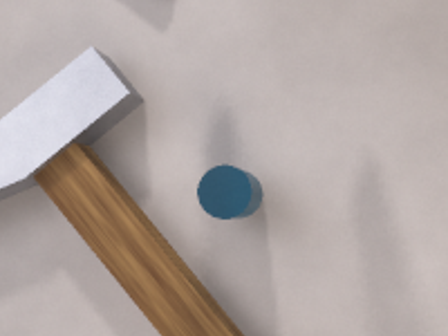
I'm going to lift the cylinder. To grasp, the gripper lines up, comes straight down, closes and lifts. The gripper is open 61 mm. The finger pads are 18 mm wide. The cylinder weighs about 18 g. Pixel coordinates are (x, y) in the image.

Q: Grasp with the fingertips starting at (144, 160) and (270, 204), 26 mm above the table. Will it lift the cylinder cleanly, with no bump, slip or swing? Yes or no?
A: Yes
